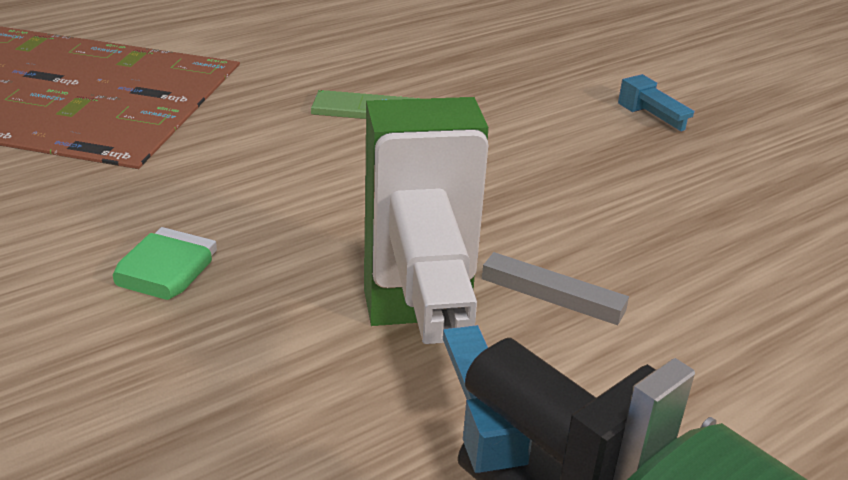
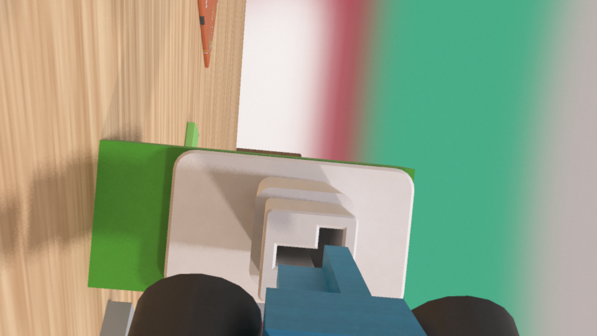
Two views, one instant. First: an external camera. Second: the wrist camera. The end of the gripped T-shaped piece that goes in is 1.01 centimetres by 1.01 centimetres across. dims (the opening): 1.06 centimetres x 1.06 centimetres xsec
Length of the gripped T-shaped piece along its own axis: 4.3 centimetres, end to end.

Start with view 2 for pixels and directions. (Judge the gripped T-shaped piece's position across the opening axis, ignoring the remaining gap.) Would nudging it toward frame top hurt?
No

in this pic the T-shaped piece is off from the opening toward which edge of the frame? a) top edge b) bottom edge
b

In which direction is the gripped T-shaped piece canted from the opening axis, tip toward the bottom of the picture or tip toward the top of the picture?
Up

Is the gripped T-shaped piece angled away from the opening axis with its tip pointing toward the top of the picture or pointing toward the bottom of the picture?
Up
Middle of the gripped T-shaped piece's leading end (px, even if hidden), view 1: (459, 339)
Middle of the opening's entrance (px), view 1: (449, 323)
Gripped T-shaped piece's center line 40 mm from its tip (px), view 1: (501, 442)
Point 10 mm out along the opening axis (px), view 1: (456, 345)
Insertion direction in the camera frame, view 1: [-0.16, -0.57, 0.80]
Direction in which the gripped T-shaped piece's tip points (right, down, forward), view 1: [-0.24, -0.57, 0.79]
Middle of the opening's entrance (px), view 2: (308, 259)
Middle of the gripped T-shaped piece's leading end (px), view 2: (310, 276)
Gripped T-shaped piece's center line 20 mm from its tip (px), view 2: (320, 323)
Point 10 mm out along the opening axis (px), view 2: (312, 271)
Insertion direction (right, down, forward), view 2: [-0.05, -0.04, 1.00]
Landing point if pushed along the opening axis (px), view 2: (307, 266)
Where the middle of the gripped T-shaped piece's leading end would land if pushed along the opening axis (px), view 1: (453, 322)

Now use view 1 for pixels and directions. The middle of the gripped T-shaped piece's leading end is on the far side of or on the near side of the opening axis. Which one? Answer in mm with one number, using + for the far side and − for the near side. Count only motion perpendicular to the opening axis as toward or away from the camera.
0.4
